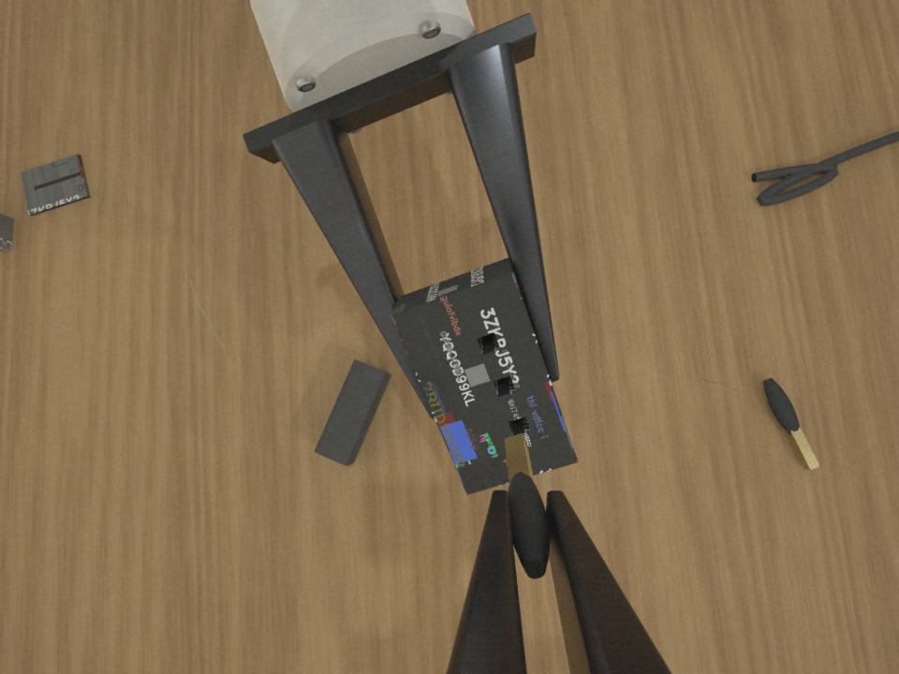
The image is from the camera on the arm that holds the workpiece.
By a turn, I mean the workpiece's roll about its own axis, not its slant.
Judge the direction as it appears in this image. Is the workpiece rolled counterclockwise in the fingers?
Yes
